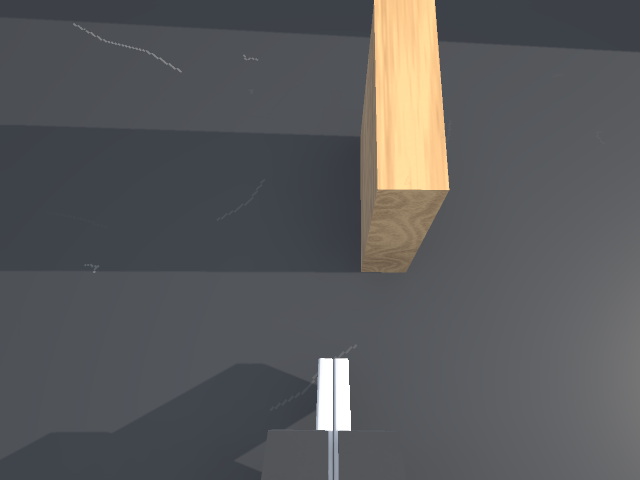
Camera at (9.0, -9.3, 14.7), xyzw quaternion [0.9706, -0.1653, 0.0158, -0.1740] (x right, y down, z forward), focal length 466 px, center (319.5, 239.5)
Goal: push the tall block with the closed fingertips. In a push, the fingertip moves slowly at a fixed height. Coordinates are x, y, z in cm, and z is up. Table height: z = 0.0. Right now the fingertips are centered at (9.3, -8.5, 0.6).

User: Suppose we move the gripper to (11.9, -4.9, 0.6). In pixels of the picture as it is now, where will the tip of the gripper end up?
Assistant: (370, 241)

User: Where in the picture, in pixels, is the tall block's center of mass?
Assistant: (392, 156)

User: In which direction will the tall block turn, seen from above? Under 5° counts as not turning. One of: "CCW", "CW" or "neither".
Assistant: neither

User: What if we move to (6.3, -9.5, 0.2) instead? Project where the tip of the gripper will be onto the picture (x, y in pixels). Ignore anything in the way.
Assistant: (245, 448)

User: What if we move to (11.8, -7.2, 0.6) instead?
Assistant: (396, 307)

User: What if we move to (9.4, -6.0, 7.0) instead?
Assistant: (291, 214)

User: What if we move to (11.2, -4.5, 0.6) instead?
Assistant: (348, 236)
